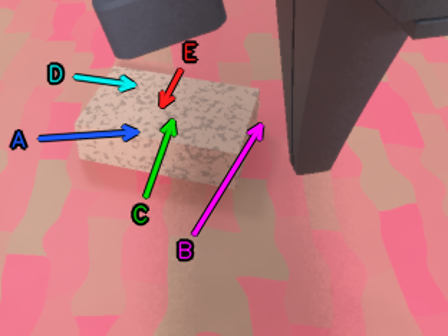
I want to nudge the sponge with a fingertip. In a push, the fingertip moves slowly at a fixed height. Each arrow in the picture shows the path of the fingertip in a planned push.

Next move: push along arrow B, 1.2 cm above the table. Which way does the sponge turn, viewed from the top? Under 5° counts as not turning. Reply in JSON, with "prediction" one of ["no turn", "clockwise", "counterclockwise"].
{"prediction": "counterclockwise"}
